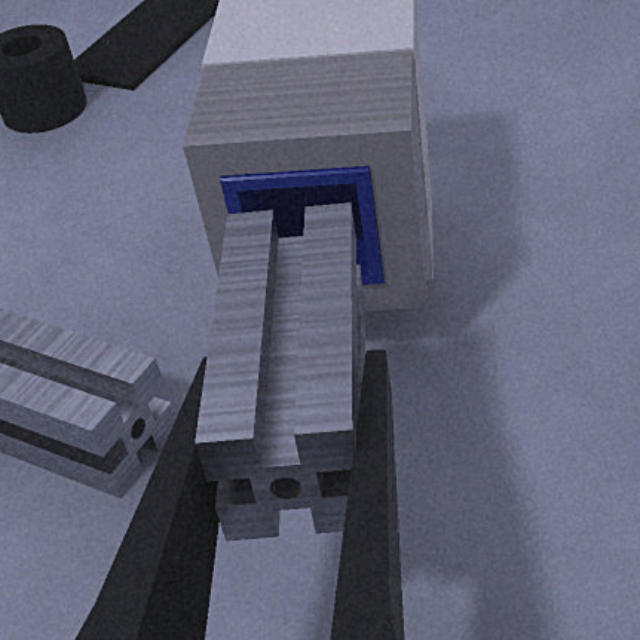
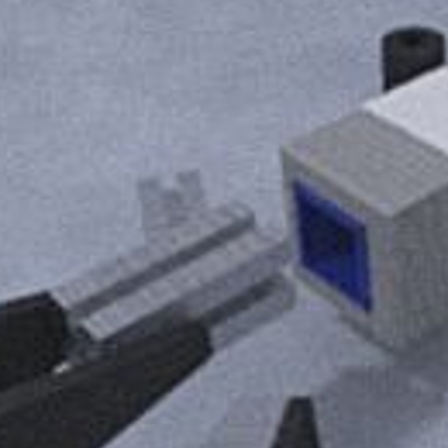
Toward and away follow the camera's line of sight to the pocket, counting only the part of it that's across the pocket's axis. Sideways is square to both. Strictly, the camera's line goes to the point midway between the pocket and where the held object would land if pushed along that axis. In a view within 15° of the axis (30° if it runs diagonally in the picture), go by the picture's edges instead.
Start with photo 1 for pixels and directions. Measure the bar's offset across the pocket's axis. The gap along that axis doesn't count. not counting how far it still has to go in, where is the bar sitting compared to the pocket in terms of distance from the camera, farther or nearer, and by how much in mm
nearer, 10.7 mm
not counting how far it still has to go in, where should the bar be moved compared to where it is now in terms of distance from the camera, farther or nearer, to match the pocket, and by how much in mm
farther, 10.7 mm
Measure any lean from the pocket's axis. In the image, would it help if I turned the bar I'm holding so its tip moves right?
Yes
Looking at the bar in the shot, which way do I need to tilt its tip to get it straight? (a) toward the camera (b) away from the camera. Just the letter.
a
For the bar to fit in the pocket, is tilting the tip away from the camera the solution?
No
